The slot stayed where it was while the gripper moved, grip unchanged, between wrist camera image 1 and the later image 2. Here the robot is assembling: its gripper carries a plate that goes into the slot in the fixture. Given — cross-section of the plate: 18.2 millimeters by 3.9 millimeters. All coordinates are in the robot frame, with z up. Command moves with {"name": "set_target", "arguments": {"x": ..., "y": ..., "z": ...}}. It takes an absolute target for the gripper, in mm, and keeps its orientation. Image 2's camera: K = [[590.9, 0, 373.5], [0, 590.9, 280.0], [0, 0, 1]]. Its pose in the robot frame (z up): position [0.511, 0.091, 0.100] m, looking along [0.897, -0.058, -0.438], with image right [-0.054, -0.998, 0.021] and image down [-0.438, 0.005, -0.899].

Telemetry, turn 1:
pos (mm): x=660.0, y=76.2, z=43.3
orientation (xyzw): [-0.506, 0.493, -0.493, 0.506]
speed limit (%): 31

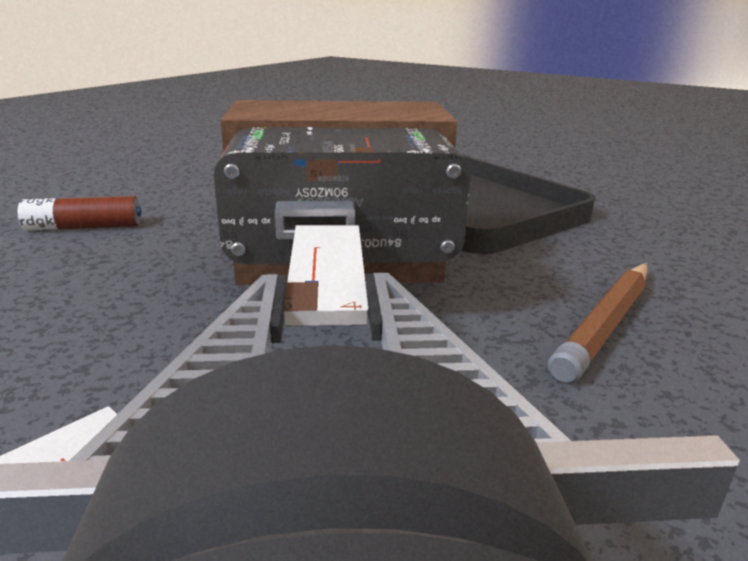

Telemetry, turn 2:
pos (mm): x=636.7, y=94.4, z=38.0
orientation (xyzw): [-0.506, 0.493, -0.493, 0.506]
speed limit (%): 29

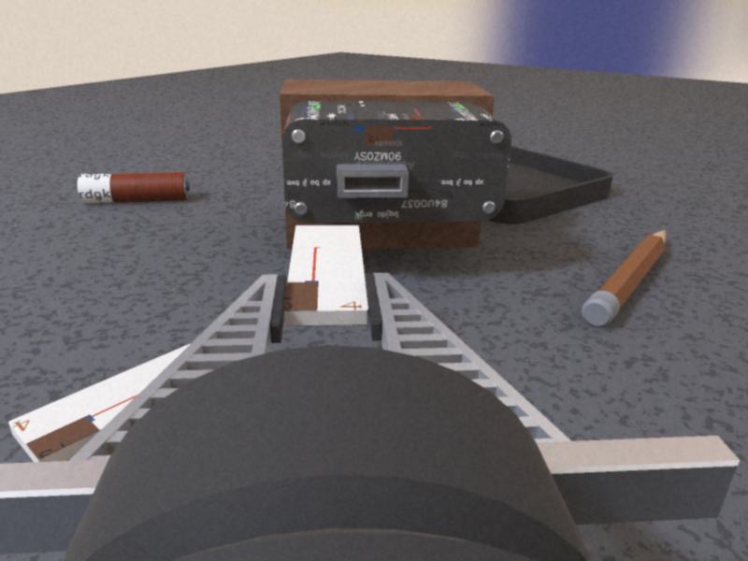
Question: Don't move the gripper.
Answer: {"name": "set_target", "arguments": {"x": 636.7, "y": 94.4, "z": 38.0}}
